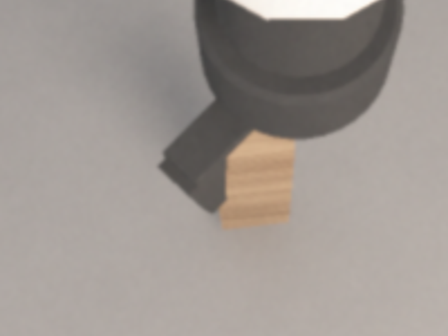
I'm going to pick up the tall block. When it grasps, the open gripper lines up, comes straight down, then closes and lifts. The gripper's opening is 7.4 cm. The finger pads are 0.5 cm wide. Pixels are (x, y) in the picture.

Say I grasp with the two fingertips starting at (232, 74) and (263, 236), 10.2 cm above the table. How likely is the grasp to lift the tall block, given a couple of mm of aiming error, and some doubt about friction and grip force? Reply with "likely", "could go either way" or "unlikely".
likely
